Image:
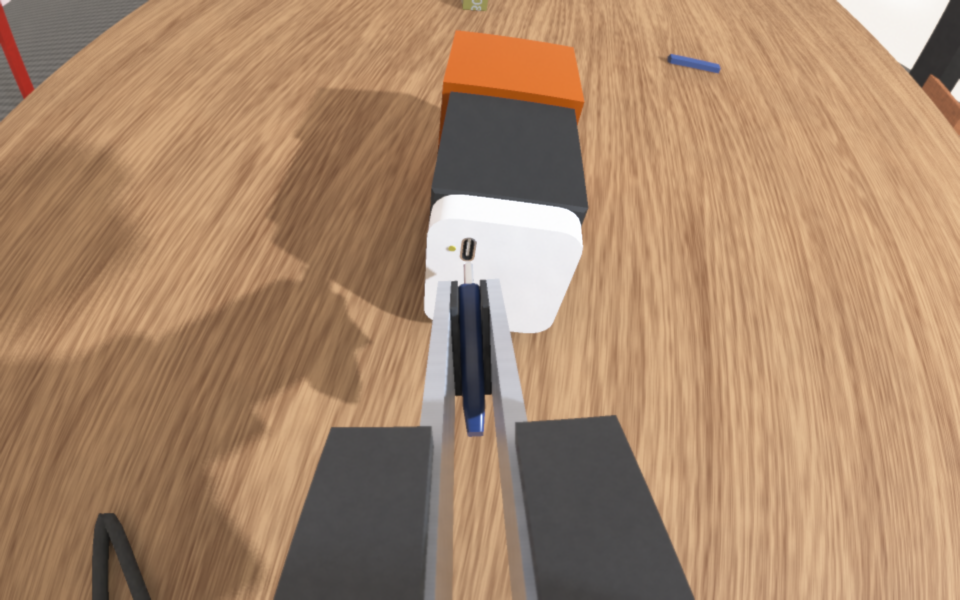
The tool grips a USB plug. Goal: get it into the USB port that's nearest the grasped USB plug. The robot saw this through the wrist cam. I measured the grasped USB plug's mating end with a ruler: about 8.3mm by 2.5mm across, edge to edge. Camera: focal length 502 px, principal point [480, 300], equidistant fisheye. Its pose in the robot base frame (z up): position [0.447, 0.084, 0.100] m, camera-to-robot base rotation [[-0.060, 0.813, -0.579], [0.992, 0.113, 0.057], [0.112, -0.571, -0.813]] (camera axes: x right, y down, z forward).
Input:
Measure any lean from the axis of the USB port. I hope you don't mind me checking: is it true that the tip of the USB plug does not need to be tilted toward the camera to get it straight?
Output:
Yes
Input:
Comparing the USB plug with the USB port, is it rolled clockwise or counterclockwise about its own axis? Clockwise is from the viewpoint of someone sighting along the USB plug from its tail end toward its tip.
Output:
Counterclockwise
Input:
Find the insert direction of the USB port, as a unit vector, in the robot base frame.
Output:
[-1.00, 0.00, 0.00]
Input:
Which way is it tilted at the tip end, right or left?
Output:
left
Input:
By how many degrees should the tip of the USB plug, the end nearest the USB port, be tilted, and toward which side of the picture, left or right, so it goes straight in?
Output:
7° to the right
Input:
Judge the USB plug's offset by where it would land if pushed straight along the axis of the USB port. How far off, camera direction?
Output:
0.7 mm too far from the camera.
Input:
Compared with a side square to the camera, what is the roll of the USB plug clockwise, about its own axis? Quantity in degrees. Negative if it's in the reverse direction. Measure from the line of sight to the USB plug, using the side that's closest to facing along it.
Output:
0
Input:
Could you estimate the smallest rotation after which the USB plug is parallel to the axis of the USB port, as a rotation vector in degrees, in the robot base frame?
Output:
[0, -13, -8]
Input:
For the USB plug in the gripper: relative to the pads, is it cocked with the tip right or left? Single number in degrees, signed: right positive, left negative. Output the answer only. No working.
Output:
0
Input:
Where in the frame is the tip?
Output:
[468, 268]
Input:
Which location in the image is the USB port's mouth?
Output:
[468, 249]
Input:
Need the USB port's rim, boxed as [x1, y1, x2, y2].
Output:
[461, 238, 474, 260]
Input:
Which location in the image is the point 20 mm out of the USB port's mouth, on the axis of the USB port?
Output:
[462, 312]
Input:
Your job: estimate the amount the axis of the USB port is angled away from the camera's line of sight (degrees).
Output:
49
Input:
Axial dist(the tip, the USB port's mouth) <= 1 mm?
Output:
No
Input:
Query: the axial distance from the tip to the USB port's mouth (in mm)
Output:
5.9
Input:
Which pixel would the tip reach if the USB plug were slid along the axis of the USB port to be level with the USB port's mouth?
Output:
[469, 251]
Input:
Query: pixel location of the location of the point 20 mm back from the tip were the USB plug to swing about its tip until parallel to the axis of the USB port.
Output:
[462, 334]
